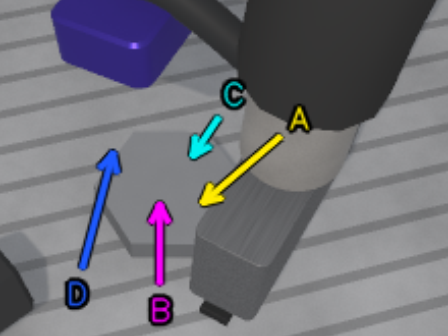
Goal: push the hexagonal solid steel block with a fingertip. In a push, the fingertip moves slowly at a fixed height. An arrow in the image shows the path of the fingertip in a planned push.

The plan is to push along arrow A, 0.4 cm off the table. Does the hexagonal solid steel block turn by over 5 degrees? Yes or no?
Yes
